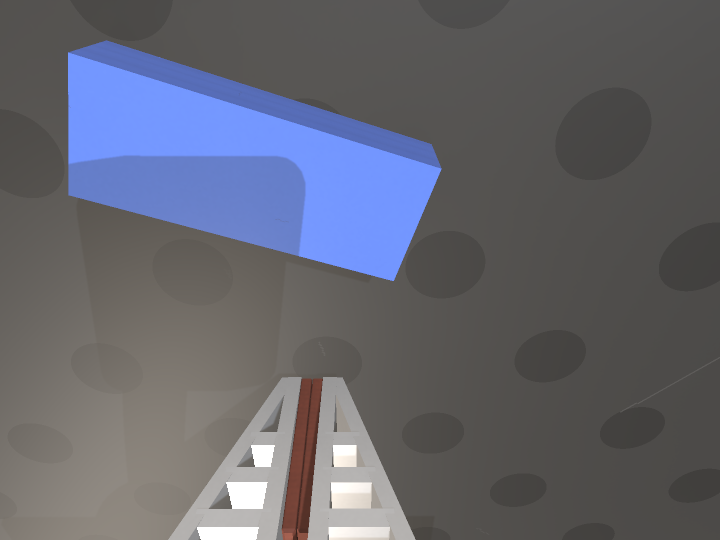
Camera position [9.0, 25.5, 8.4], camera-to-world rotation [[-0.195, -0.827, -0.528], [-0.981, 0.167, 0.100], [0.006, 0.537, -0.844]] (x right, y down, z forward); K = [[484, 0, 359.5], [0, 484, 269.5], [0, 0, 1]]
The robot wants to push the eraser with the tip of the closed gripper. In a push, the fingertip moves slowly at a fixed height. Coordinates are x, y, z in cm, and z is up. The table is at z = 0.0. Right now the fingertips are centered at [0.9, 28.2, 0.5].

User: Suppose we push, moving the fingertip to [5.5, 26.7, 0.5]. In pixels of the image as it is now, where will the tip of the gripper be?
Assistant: [332, 205]

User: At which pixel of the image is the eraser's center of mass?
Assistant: [259, 168]

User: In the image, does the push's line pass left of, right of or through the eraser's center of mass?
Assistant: Right of it

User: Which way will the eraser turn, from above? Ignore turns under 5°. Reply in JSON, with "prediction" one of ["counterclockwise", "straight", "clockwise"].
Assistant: {"prediction": "counterclockwise"}
